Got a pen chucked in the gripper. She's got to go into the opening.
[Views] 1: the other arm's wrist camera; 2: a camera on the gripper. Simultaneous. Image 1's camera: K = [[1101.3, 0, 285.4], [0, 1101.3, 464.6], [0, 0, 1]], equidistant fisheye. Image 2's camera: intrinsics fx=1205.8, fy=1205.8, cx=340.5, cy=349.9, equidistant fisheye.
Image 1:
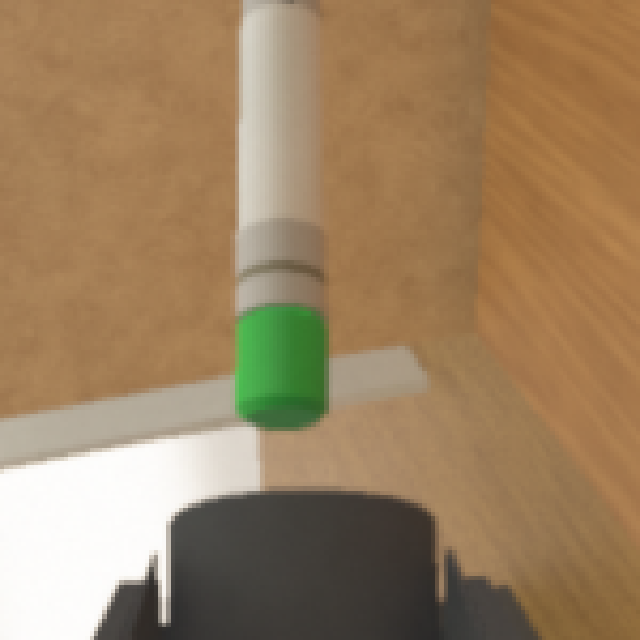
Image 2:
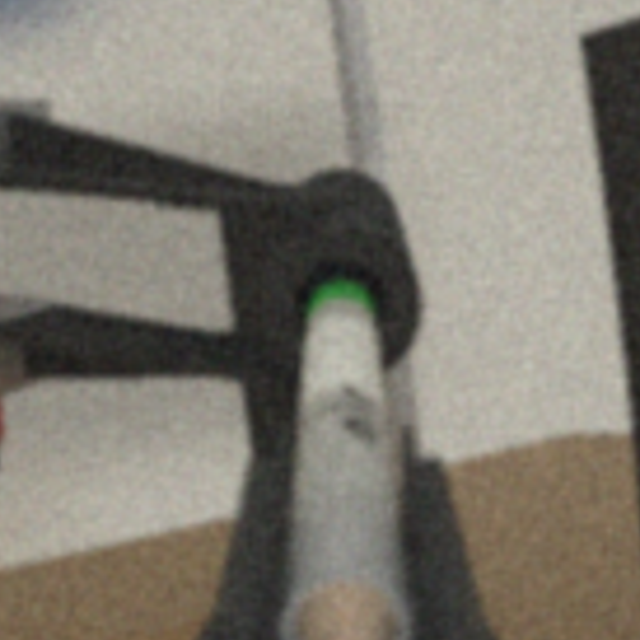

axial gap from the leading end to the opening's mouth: 0.0110 m
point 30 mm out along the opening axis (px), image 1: [299, 257]
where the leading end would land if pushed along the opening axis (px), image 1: [282, 522]
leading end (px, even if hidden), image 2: [341, 313]
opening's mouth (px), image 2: [341, 307]
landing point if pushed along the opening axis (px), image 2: [341, 296]
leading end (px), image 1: [282, 419]
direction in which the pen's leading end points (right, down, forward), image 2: [0.00, -0.28, 0.96]
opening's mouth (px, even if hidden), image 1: [301, 522]
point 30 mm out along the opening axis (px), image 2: [341, 360]
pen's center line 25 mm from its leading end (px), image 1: [281, 210]

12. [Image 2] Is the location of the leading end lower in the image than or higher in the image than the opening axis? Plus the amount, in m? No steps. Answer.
0.0020 m higher
